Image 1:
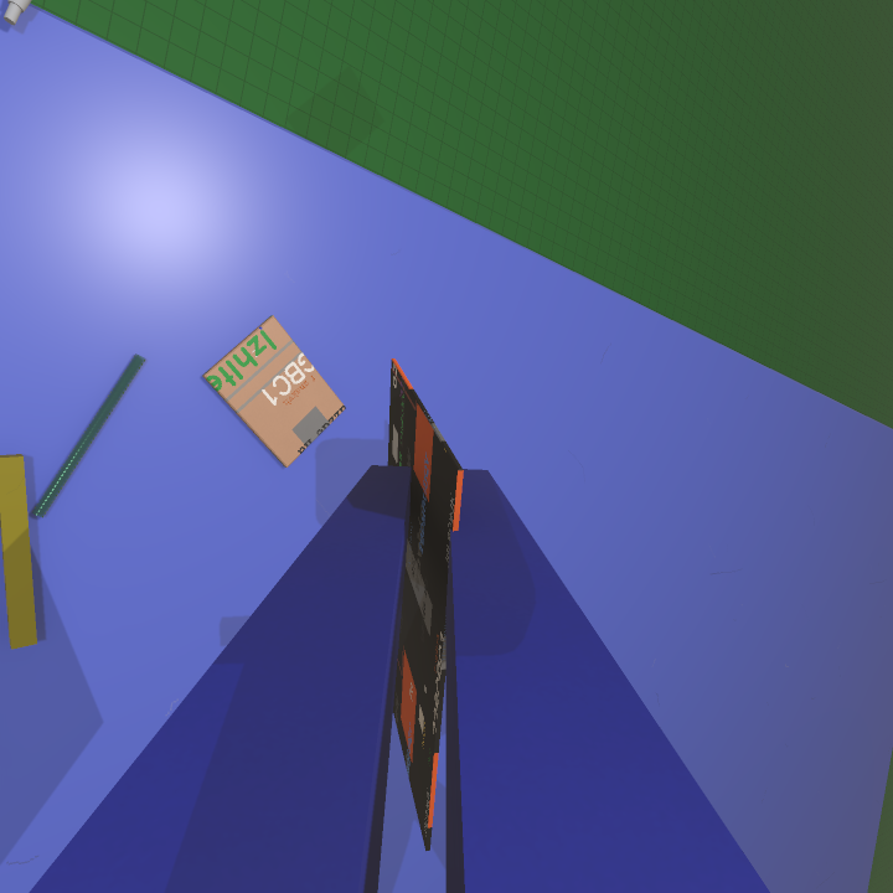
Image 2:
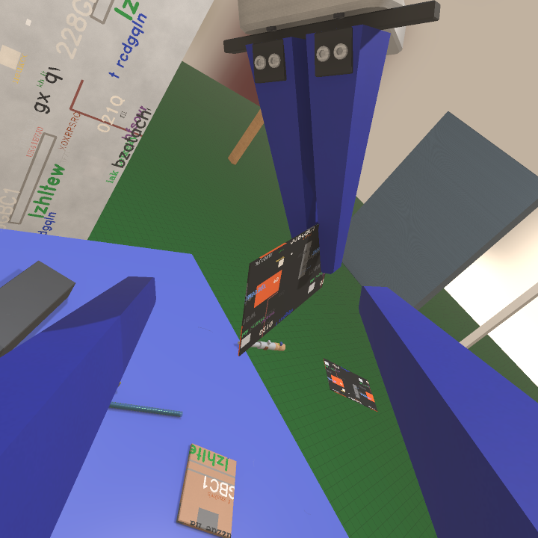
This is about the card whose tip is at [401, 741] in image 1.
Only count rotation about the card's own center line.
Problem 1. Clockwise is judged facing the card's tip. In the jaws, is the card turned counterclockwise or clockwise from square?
clockwise
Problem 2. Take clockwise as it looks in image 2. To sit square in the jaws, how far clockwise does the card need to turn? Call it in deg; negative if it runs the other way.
-14.4
